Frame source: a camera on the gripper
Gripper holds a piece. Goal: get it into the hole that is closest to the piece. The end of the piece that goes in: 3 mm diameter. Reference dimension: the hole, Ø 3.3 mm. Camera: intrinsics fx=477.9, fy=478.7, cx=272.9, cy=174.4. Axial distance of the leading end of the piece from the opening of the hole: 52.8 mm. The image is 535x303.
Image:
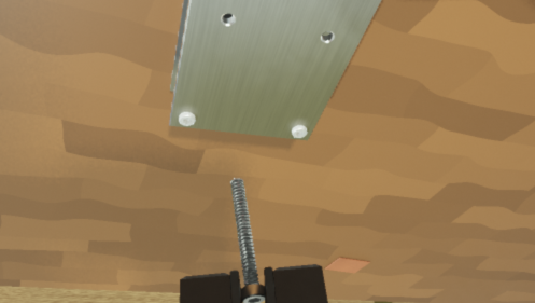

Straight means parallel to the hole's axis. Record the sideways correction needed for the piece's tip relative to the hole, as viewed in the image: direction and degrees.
Right, 3°
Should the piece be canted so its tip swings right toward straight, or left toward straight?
Right
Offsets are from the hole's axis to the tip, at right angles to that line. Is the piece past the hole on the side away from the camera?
Yes
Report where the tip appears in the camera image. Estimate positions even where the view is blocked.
x=236, y=181
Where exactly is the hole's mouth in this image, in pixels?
x=227, y=19
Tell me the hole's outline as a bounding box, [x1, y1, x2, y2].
[221, 14, 233, 24]
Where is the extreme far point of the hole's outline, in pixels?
x=228, y=24
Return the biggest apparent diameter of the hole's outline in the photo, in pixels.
12
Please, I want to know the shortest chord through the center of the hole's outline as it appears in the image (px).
10
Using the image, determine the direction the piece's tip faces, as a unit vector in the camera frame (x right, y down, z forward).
[-0.16, -0.81, 0.57]
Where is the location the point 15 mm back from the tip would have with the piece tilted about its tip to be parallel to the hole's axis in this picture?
x=241, y=243
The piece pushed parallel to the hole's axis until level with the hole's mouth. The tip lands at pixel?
x=226, y=26
